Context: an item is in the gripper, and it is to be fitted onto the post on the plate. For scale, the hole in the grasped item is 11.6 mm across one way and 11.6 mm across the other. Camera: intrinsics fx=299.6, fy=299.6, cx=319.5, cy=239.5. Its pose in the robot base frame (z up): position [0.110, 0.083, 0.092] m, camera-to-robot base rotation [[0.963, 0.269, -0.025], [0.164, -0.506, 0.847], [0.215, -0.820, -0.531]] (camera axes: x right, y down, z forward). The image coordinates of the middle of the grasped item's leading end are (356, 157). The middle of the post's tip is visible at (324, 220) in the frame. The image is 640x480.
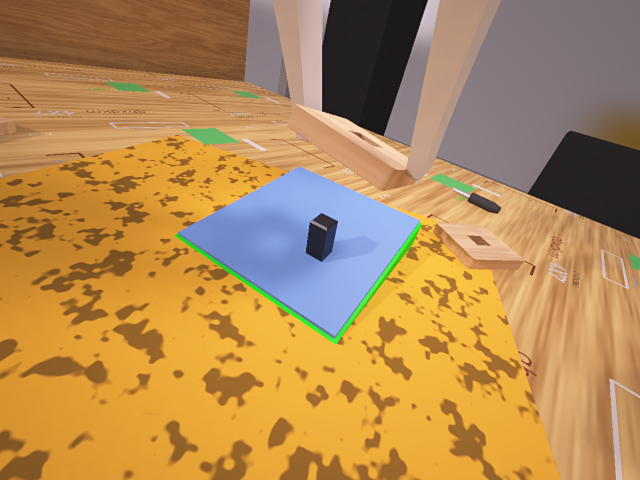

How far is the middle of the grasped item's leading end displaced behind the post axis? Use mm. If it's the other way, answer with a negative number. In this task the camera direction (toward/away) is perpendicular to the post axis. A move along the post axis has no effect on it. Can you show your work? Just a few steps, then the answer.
Leading end at (356, 157), post at (324, 220)
Gap along the axis ≈ 30.4 mm
Pushed straight on, it lands at (342, 220)
Its miss has a component of 3.2 px away from the viewer
Scale that way ≈ 1.33 px/mm
Offset = 3.2 / 1.33 = 2.4 mm
=> 2.4
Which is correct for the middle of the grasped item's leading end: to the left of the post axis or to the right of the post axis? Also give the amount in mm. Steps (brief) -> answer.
Leading end at (356, 157), post at (324, 220)
Gap along the axis ≈ 30.4 mm
Pushed straight on, it lands at (342, 220)
Its miss has a component of 17.6 px to the right
Scale that way ≈ 2.23 px/mm
Offset = 17.6 / 2.23 = 7.9 mm
=> right, 7.9 mm
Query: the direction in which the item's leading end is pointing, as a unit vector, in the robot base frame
[-0.23, -0.08, -0.97]
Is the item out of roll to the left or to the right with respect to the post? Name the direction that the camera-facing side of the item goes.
left
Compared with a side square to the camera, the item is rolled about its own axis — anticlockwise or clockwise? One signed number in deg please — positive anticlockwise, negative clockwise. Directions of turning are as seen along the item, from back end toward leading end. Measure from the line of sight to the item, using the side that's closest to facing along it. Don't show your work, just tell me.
-21
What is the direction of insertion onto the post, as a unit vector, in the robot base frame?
[0.06, 0.15, -0.99]
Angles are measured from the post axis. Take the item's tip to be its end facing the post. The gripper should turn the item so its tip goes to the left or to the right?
So the tip goes to the right.
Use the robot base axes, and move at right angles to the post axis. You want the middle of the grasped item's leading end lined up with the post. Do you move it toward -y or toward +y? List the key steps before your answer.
Move to the right ≈ -7.9 mm, along [1.00, 0.04, 0.07]
Move away from the viewer ≈ -2.4 mm, along [-0.05, 0.99, 0.15]
y: -7.9 × 0.04 + -2.4 × 0.99 = -2.7 mm
=> -y
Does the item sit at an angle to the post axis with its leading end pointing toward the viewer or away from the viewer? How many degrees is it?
toward, 13°
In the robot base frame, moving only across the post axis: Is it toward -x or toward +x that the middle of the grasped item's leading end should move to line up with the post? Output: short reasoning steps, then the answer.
Move to the right ≈ -7.9 mm, along [1.00, 0.04, 0.07]
Move away from the viewer ≈ -2.4 mm, along [-0.05, 0.99, 0.15]
x: -7.9 × 1.0 + -2.4 × -0.05 = -7.8 mm
=> -x
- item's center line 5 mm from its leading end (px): (362, 145)
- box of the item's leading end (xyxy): [284, 124, 414, 192]
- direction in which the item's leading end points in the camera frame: [-0.44, 0.77, 0.46]
